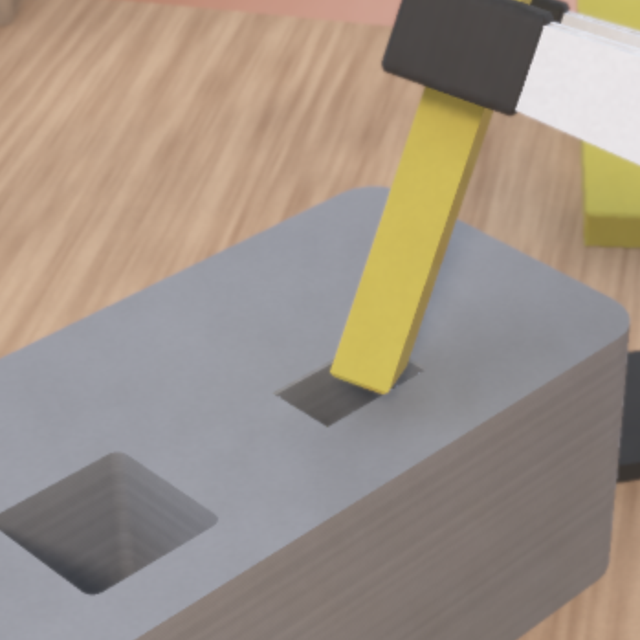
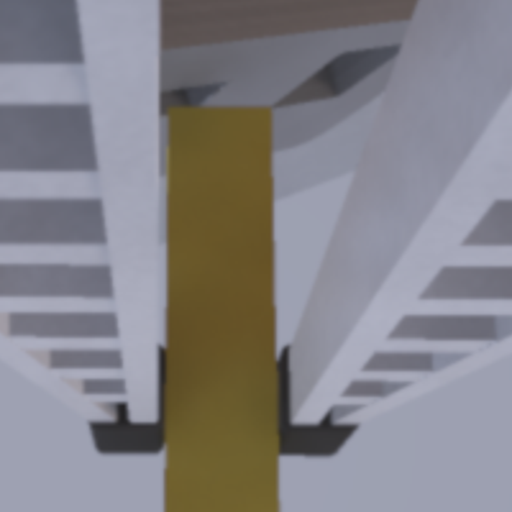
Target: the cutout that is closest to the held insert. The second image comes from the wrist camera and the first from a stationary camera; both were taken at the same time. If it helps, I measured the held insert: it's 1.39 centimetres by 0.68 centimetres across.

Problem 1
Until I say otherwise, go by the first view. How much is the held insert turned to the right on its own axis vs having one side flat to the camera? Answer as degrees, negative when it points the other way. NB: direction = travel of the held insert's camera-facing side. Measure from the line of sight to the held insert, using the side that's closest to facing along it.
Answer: -5

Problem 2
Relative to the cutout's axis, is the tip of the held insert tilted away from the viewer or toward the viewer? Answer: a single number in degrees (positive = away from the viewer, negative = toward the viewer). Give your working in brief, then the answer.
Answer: If it were straight, the held insert would be seen about 55° from end-on
It's seen about 75° from end-on
Its tail end leans 75 - 55 = 20° away from the viewer, so its tip points toward the viewer
Final answer: -20

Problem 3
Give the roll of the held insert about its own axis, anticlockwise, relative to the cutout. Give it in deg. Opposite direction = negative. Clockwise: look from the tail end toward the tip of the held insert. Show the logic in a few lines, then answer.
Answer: Across its tip, its midline runs from (344, 364) to (392, 381)
Matched to the cutout, that would run from (350, 362) to (386, 383)
So it's rolled about 32° anticlockwise
Final answer: 32

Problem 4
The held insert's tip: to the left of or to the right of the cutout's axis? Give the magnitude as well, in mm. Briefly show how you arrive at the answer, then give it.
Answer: Tip at (368, 372), cutout at (350, 380)
Gap along the axis ≈ 5.1 mm
Pushed straight in, it lands at (368, 408)
Its miss has a component of 17.4 px to the right
Scale that way ≈ 8.62 px/mm
Offset = 17.4 / 8.62 = 2.0 mm
Final answer: 2.0 mm right

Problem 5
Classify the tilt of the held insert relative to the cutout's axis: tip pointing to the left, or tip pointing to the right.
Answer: left

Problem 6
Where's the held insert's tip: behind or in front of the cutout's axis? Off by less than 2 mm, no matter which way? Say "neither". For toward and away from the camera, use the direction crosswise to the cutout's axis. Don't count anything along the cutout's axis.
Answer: in front
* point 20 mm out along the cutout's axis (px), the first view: (350, 235)
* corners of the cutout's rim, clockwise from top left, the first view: (275, 393), (372, 338), (424, 368), (327, 425)
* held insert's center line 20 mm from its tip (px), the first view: (423, 209)
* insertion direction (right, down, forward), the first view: [-0.05, 0.83, 0.56]
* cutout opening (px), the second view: (169, 104)
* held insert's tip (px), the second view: (218, 117)
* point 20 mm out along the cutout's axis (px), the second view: (221, 236)
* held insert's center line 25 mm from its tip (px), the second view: (219, 288)
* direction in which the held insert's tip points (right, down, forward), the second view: [0.02, -0.97, 0.23]
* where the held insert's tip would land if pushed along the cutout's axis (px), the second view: (204, 82)
